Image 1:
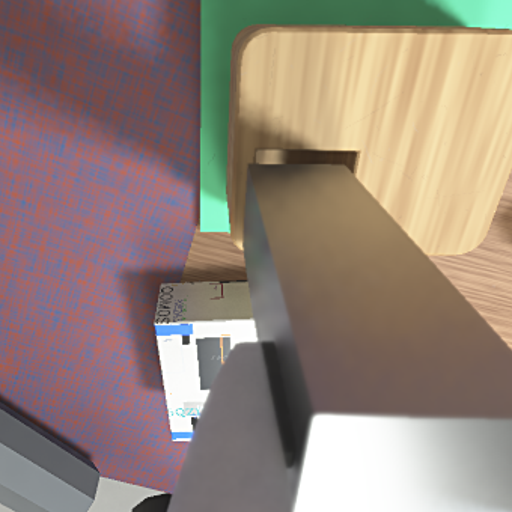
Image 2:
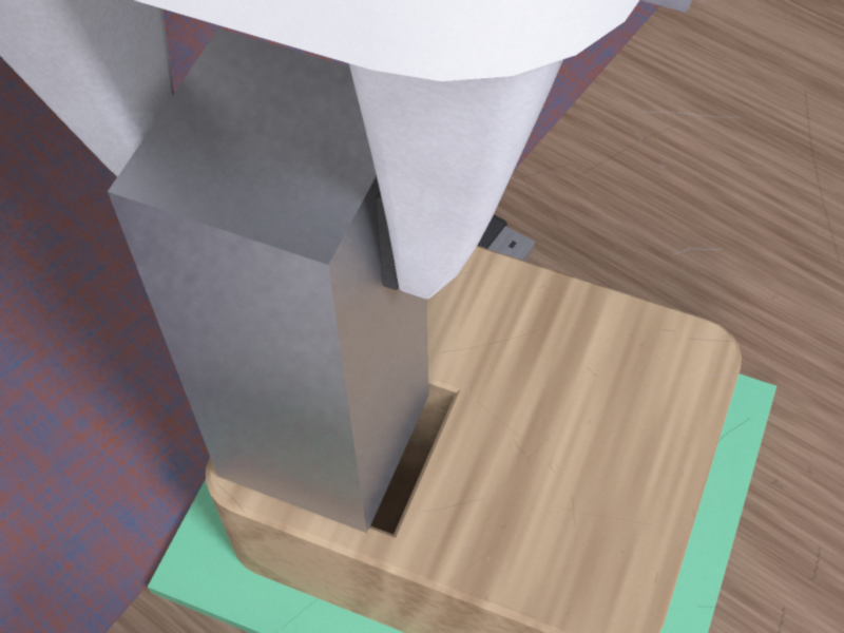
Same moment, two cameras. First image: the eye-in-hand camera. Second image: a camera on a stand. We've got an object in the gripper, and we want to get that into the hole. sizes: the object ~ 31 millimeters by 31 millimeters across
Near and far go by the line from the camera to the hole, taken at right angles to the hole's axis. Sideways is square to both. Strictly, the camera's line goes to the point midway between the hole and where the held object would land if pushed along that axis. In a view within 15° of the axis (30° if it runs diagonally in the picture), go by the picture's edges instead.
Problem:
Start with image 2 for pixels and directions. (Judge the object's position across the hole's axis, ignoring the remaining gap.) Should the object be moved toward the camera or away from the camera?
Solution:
away from the camera
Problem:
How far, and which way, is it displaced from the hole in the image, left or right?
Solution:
5 mm left
